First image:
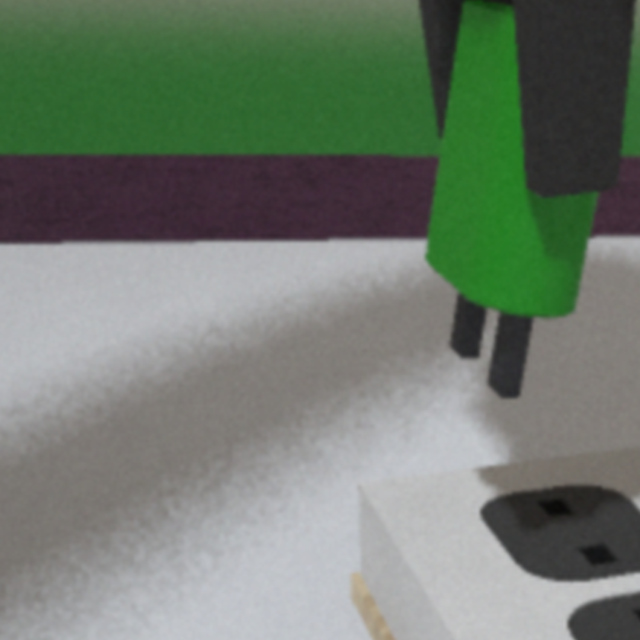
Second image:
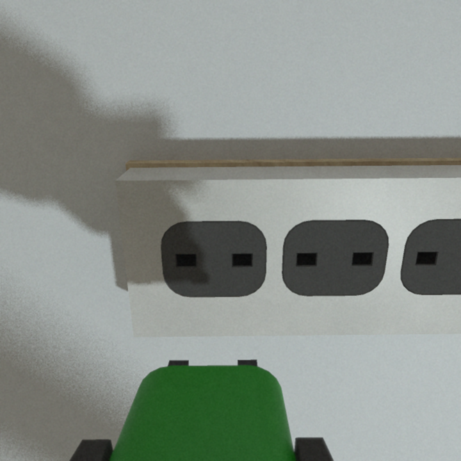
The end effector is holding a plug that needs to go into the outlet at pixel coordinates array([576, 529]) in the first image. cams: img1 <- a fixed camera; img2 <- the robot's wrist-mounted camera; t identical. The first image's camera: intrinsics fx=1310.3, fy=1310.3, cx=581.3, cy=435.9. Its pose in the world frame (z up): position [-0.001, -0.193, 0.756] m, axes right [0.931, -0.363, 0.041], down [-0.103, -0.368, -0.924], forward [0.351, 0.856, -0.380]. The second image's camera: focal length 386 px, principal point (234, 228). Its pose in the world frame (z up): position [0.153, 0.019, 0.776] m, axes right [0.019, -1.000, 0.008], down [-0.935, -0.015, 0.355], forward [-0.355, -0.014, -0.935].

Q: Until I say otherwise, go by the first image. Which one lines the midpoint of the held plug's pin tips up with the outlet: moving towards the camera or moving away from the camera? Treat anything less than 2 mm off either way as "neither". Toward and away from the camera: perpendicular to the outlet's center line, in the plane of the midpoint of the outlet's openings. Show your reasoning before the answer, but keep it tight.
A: The first image: tip at (482, 373), outlet at (576, 529)
The second image: tip at (213, 364), outlet at (214, 260)
Let g be the gap along the axis, d the offset away from the first image's camera, and s the offset to the right in the first image
s ≈ -18.8 mm
In the first image it looks 27.8 mm out along the axis: 0.9 g + 0.44 d + 0.02 s = 27.8
In the second image it looks 3.0 mm across the axis (right is positive): -0.97 d + 0.26 s = 3.0
Solving: g = 35.3 mm, d = -8.1 mm
Final answer: Away

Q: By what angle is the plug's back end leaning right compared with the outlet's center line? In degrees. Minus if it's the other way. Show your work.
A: Tip at (482, 373)
30 mm back along its center line: (509, 212)
If it were straight, that would be at (484, 211)
The difference has a component of 25.2 px right
At about 5.71 px/mm, that's 25.2 / 5.71 = 4.4 mm
Its back end leans asin(4.4 / 30) = 8° that way, so its tip points left
Final answer: 8

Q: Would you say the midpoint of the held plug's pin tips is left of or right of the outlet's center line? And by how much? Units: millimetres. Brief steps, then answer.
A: Tip at (482, 373), outlet at (576, 529)
Gap along the axis ≈ 35.5 mm
Pushed straight in, it lands at (480, 545)
Its miss has a component of 95.6 px left
Scale that way ≈ 5.08 px/mm
Offset = 95.6 / 5.08 = 18.8 mm
Final answer: Left, 18.8 mm

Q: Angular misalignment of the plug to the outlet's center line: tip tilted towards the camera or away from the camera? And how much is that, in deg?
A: Towards, 4 deg

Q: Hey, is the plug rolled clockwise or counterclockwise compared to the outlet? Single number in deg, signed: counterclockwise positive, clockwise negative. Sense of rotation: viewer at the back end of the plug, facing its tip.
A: 0

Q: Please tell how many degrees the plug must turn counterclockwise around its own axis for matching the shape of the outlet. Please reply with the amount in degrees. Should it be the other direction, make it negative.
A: 0
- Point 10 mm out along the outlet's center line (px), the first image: (578, 483)
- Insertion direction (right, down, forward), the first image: [-0.04, 0.92, 0.38]
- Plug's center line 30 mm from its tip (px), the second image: (206, 430)
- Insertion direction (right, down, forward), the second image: [-0.01, -0.36, 0.93]
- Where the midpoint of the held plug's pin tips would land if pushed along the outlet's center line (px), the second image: (217, 305)
